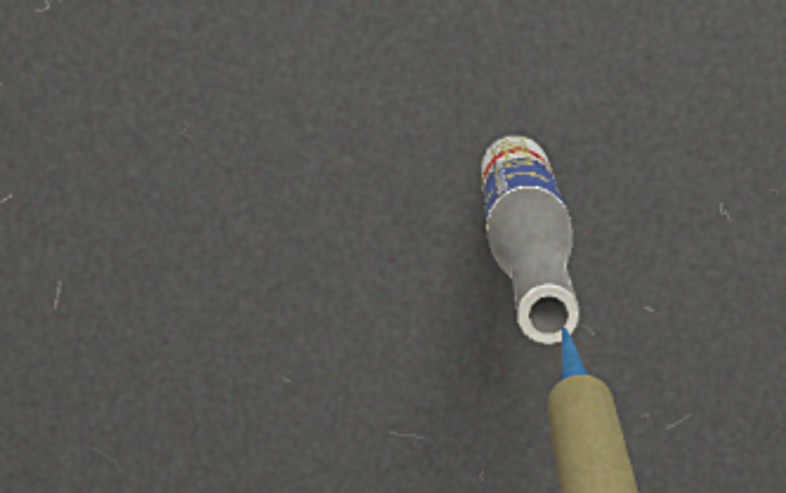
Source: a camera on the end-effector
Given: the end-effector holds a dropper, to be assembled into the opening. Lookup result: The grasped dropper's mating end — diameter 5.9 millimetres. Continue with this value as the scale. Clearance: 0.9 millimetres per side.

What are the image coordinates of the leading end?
(564, 330)
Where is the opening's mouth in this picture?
(548, 315)
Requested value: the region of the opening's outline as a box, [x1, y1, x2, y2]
[529, 296, 568, 334]
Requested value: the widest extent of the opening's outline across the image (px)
40
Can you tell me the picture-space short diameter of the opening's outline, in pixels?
38
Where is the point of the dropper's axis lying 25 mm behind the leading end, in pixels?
(577, 390)
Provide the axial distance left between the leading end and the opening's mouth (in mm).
14.5
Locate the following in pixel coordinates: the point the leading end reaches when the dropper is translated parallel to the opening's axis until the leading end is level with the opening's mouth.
(558, 306)
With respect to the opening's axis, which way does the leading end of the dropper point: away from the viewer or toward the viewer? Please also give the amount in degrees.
4° toward
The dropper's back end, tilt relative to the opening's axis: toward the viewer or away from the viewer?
Away
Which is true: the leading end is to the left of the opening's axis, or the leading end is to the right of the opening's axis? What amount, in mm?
2.2 mm right
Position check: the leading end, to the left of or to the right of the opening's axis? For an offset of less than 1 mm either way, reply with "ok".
Right
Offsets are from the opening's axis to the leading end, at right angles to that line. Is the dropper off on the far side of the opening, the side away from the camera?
No
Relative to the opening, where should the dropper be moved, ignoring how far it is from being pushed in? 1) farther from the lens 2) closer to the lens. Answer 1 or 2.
1
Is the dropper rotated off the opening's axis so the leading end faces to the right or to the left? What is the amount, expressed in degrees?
1° right
